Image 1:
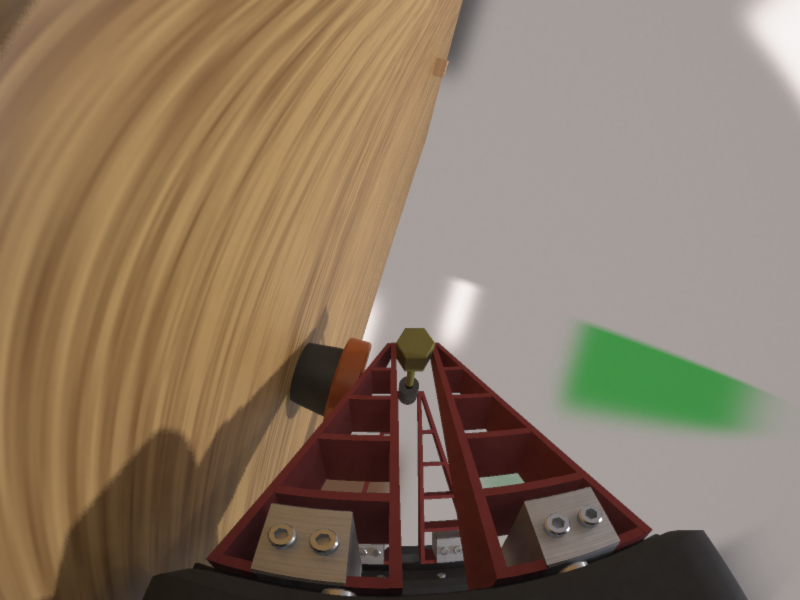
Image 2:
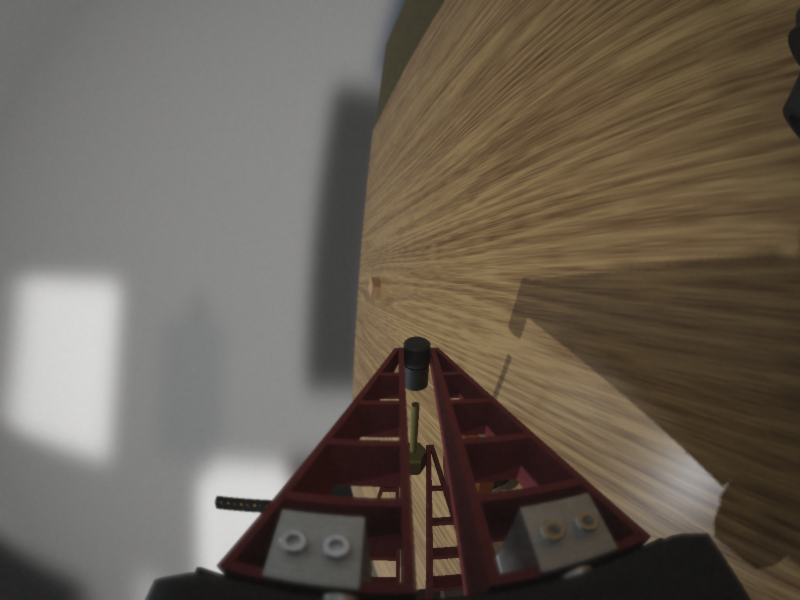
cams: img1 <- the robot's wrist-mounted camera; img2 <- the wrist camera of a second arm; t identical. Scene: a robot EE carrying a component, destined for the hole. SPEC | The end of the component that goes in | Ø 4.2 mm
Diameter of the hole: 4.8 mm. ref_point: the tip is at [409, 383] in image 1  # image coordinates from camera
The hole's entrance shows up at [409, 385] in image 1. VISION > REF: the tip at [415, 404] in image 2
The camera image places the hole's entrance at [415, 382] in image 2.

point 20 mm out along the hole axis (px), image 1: [410, 374]
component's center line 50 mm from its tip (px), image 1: [414, 347]
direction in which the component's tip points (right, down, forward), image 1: [-0.02, 0.55, 0.83]
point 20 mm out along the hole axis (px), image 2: [414, 411]
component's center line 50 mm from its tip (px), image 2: [412, 462]
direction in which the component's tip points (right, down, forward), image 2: [0.01, -0.91, -0.40]
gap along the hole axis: 12.3 mm
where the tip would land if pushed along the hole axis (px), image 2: [416, 386]
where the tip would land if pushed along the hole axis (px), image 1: [408, 389]

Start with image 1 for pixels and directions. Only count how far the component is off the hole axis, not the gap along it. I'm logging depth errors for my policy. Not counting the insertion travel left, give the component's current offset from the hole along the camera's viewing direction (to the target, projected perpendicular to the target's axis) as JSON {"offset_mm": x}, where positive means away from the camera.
{"offset_mm": -2.8}

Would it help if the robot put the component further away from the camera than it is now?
Yes
